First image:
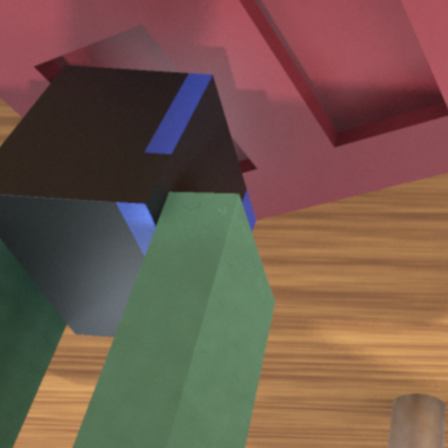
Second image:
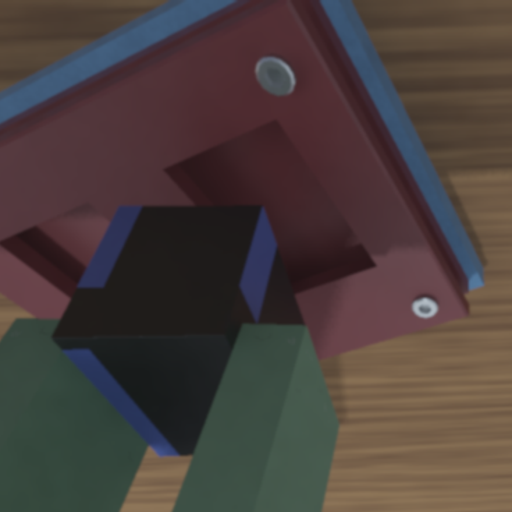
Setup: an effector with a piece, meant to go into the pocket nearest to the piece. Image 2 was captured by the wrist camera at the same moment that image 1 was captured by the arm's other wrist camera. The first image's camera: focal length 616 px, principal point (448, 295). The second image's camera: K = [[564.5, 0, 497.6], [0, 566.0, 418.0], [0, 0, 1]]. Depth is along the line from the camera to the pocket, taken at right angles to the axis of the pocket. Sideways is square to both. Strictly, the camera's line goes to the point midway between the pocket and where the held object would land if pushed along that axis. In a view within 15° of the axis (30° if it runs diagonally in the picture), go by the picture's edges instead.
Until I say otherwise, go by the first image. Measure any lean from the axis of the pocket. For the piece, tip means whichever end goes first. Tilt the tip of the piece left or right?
Left
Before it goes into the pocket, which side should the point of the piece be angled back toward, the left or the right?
It should be angled back toward the left.
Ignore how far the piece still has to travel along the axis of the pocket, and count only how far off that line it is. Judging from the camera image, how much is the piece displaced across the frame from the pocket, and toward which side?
3.4 mm toward the right
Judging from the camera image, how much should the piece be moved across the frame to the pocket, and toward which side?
3.4 mm toward the left
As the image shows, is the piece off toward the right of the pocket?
Yes
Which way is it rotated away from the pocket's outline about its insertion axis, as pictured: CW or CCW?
CW
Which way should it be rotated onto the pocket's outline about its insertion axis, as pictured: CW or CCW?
CCW
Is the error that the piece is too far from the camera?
No
